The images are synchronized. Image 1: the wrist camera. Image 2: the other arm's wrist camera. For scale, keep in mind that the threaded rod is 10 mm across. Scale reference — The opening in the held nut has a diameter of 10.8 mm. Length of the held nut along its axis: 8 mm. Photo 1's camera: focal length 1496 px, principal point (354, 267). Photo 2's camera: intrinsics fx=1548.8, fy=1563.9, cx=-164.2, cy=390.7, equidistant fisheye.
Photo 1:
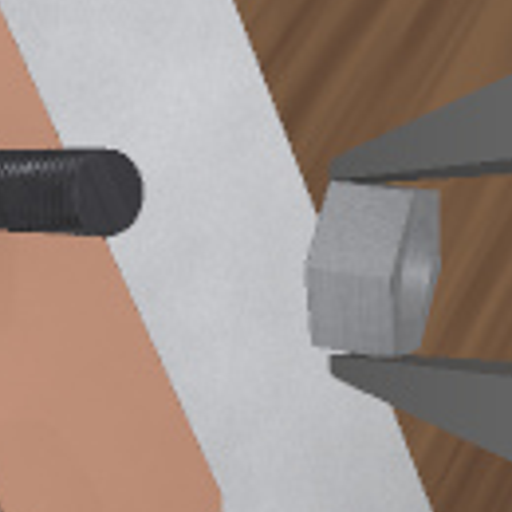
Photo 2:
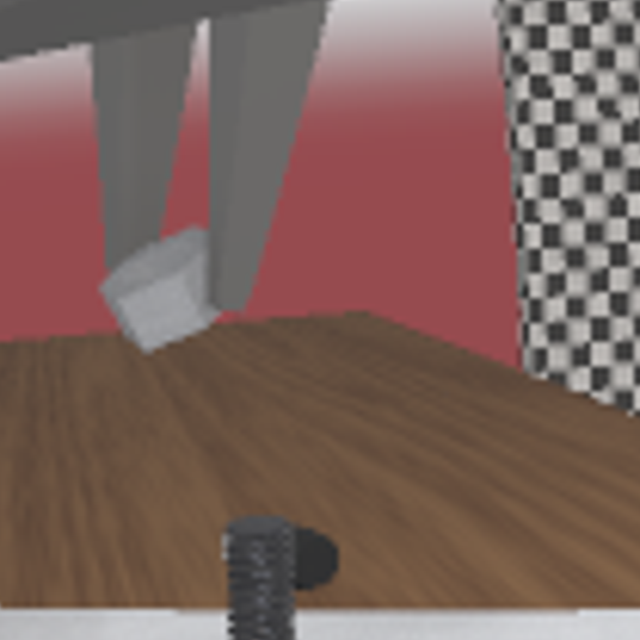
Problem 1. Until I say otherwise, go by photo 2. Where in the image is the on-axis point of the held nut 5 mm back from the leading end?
(168, 283)
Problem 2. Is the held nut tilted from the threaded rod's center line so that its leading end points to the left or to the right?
Right
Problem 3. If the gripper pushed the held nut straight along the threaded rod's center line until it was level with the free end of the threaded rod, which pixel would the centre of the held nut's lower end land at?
(198, 526)
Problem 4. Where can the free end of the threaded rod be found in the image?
(257, 523)
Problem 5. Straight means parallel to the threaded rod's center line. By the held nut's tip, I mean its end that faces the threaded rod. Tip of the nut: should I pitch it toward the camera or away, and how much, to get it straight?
Toward, 17°
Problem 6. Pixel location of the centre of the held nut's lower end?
(184, 314)
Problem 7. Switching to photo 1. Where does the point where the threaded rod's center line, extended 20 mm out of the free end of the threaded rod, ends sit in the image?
(229, 194)
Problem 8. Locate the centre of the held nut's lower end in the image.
(334, 261)
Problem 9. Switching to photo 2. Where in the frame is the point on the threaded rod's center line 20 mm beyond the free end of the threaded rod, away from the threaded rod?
(250, 380)
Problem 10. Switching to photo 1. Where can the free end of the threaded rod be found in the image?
(110, 192)
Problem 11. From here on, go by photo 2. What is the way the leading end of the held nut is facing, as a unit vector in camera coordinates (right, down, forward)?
[0.52, 0.81, 0.27]
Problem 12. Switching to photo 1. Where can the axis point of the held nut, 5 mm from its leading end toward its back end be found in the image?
(382, 268)
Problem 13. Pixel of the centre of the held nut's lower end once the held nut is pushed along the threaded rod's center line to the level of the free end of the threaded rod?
(150, 250)
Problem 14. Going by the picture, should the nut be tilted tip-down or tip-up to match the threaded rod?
tip-down
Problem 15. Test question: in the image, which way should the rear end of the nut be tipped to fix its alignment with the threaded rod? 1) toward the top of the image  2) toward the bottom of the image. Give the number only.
1
